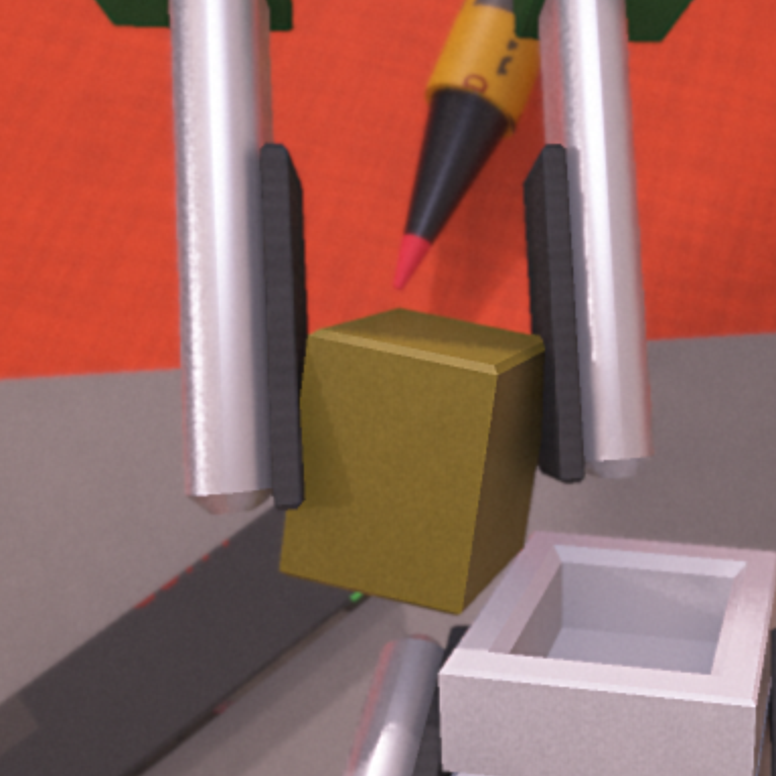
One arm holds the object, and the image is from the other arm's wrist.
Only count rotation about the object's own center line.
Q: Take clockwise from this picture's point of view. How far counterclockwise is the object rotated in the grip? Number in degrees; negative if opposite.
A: -26
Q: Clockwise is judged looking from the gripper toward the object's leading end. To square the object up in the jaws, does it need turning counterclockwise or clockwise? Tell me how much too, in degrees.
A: counterclockwise, 26 degrees
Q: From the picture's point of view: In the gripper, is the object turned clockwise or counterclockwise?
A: clockwise
